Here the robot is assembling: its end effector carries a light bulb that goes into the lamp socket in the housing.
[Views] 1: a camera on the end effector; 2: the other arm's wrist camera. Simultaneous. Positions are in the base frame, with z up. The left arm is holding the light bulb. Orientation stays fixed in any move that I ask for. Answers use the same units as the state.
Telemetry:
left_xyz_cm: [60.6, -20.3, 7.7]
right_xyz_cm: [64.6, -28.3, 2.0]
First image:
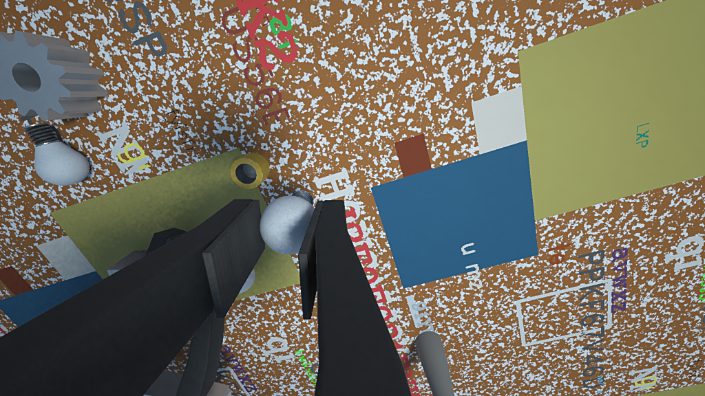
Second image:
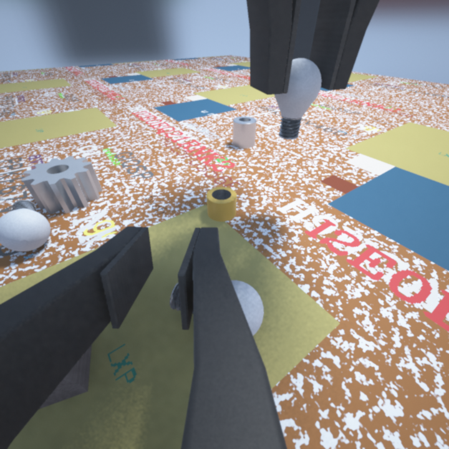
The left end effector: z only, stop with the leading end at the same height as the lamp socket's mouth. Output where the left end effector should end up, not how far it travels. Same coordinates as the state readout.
[60.6, -20.3, 4.1]

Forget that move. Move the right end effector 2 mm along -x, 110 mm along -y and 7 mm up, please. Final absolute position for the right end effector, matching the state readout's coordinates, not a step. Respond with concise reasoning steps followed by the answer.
Now at [64.6, -28.3, 2.0]
Move by [-0.2, -11.0, 0.7]
x: 64.6 - 0.2 = 64.4
y: -28.3 - 11.0 = -39.3
z: 2.0 + 0.7 = 2.7
Answer: [64.4, -39.3, 2.7]
